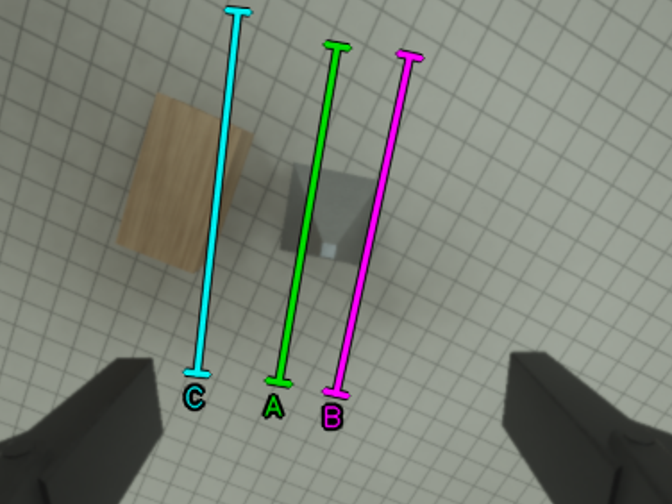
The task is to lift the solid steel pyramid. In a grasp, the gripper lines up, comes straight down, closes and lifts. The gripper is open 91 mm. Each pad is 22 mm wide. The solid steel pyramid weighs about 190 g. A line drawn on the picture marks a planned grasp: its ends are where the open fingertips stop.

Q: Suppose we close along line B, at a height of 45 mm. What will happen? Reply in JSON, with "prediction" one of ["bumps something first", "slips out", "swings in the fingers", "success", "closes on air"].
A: {"prediction": "success"}
